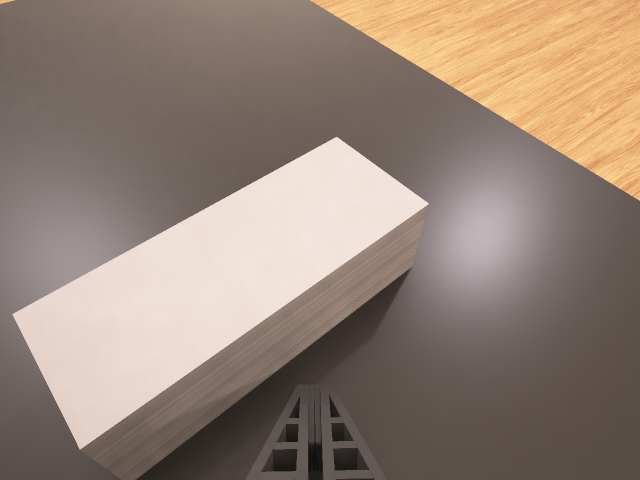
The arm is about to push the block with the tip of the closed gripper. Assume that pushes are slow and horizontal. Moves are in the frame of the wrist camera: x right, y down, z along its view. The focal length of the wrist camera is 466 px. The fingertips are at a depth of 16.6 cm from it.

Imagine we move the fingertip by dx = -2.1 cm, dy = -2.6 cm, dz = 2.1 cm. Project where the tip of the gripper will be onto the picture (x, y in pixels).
(262, 314)

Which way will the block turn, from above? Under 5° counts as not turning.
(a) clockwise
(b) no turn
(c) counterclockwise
b

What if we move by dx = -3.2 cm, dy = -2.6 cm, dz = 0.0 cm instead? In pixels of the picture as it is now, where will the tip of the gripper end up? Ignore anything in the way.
(224, 323)
